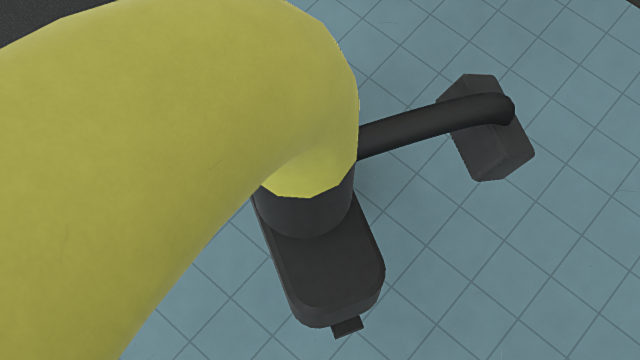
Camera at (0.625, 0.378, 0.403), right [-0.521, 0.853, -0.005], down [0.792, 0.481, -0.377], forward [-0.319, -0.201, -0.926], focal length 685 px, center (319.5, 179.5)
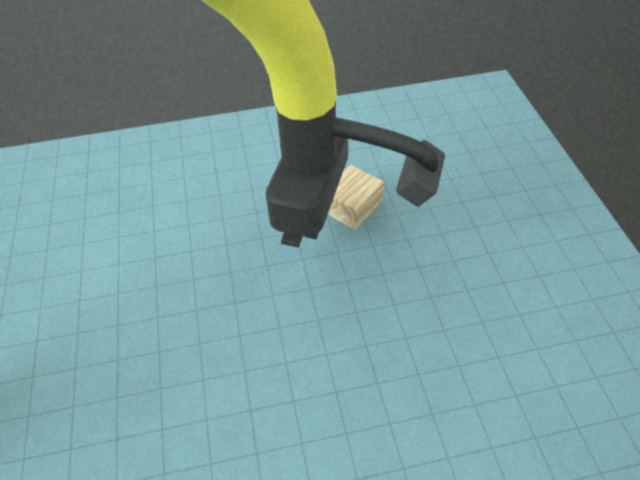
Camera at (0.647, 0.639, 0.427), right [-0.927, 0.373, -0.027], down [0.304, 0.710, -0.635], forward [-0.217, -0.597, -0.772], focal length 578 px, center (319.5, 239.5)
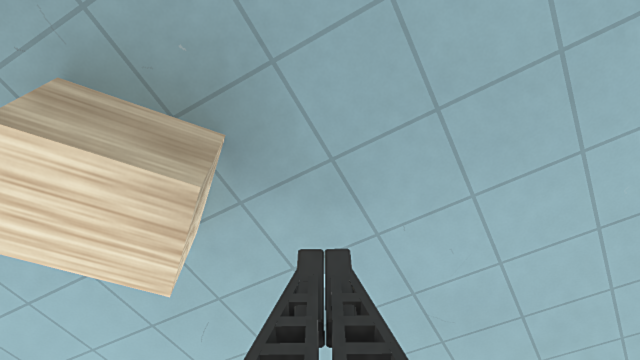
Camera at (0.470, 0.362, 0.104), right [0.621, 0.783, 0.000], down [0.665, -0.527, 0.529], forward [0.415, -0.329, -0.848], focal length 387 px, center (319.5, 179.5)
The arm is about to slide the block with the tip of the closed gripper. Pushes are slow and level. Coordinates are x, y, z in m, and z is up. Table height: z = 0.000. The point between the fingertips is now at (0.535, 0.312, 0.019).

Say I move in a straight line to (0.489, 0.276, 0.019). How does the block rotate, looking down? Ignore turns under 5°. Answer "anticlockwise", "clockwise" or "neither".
clockwise

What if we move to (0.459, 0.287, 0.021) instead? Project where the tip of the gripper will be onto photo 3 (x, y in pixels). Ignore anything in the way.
(40, 127)

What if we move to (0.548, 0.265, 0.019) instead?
(242, 344)

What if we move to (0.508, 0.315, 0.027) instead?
(268, 219)
